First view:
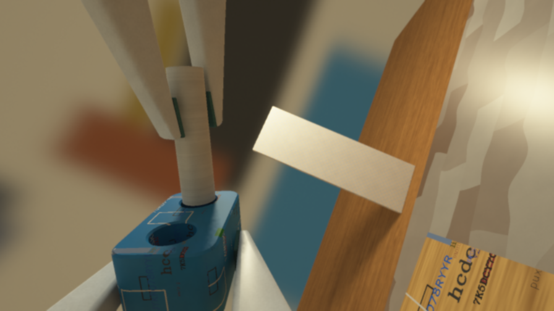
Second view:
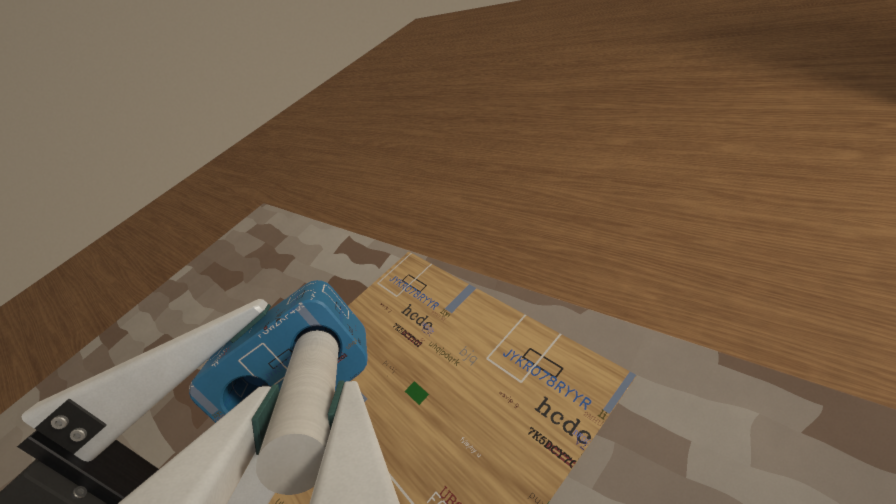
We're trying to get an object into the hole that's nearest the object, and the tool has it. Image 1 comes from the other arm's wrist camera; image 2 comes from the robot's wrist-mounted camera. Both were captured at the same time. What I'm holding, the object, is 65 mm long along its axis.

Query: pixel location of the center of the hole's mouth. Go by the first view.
[198, 200]
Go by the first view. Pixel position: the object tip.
[199, 199]
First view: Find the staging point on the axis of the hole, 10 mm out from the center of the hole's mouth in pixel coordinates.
[196, 182]
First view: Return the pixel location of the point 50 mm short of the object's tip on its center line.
[188, 101]
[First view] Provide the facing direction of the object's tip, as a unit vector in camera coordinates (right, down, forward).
[0.04, 0.97, 0.22]
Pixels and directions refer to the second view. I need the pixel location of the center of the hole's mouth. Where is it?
[316, 348]
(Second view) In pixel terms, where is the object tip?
[316, 350]
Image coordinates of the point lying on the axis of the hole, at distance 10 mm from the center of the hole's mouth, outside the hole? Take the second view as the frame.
[314, 359]
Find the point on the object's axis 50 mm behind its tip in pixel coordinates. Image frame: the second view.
[300, 427]
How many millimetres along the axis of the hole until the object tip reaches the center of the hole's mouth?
0.8 mm
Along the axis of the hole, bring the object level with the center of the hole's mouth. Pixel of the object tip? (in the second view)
[316, 349]
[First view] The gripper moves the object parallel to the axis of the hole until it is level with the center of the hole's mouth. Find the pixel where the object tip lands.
[199, 200]
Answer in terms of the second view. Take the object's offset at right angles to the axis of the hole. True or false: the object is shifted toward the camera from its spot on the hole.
False
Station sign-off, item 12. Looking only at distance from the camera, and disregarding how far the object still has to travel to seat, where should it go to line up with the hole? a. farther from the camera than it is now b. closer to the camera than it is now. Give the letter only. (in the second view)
b
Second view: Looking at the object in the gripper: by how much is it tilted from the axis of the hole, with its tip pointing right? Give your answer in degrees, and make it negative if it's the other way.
0
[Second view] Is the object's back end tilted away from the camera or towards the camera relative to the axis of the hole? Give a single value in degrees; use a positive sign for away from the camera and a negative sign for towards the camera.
0
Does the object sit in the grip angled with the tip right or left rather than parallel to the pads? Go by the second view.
left
